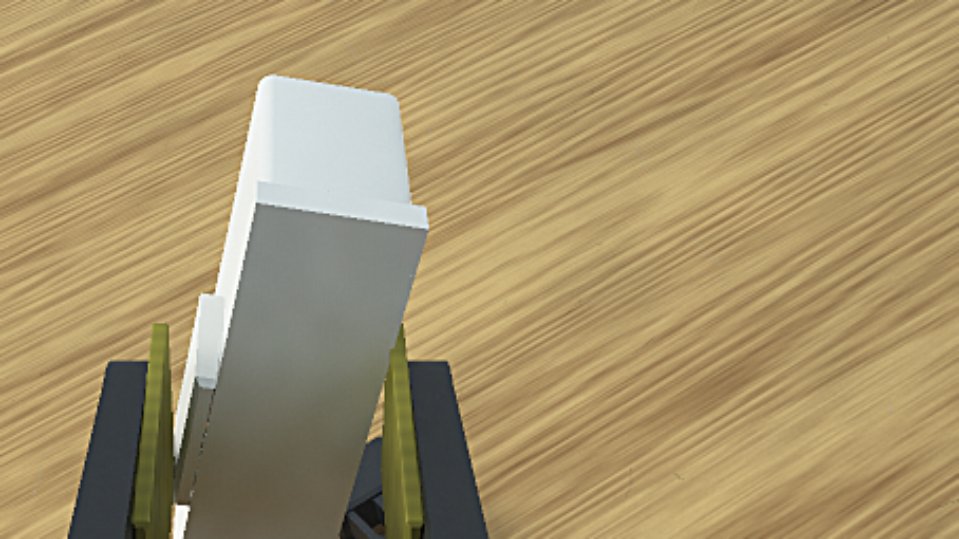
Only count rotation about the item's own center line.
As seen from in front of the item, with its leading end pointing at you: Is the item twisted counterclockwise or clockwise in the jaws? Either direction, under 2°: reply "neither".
counterclockwise
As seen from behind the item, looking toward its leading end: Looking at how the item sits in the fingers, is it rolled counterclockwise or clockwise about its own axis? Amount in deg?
clockwise, 11°
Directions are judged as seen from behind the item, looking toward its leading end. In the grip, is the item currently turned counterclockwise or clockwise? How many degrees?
clockwise, 11°
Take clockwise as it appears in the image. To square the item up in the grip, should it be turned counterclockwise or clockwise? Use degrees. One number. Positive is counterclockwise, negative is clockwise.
11
